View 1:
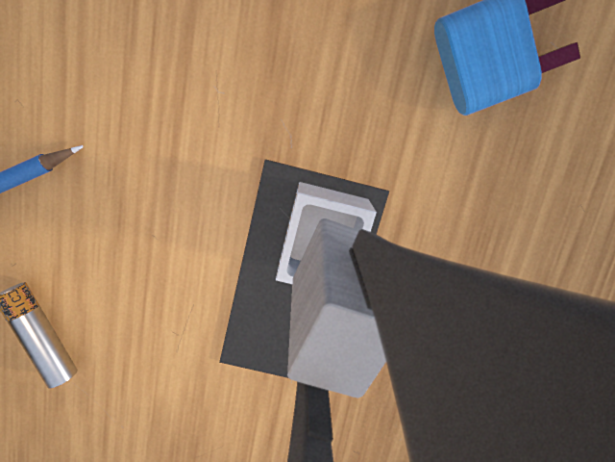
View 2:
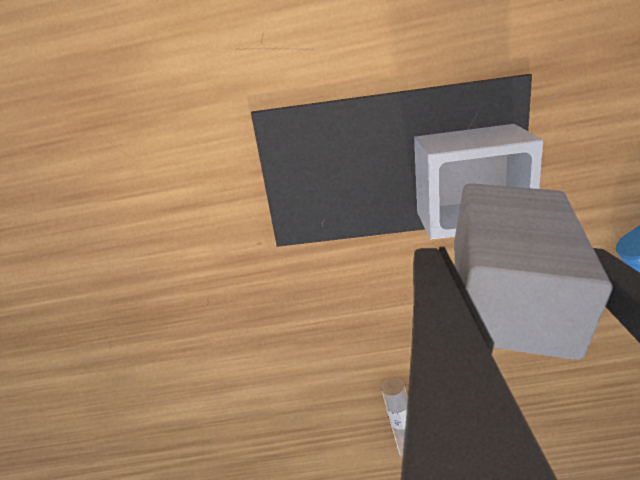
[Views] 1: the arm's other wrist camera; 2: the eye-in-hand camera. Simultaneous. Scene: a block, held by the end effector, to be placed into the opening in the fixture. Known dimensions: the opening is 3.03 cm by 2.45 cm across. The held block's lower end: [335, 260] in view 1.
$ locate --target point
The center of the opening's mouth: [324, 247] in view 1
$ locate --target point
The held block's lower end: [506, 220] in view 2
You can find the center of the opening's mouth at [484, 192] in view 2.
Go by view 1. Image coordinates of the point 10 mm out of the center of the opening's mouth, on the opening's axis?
[325, 255]
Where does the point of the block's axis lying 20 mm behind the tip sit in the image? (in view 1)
[339, 295]
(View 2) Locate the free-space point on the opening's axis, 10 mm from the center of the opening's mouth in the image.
[494, 203]
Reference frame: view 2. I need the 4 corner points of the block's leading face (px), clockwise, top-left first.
[465, 183], [565, 191], [546, 255], [454, 245]
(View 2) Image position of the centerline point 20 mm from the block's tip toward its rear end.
[514, 255]
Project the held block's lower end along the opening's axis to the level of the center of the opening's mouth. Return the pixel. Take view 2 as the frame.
[488, 200]
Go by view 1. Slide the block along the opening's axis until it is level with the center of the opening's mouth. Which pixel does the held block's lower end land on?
[333, 245]
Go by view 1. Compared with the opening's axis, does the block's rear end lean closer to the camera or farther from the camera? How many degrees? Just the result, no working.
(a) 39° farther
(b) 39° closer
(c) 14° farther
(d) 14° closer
c
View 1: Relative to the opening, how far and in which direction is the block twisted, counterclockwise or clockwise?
It's twisted 8° clockwise.
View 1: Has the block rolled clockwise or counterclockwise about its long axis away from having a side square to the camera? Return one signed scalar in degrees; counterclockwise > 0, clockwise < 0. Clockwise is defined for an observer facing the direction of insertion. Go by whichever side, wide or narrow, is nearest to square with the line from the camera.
-28
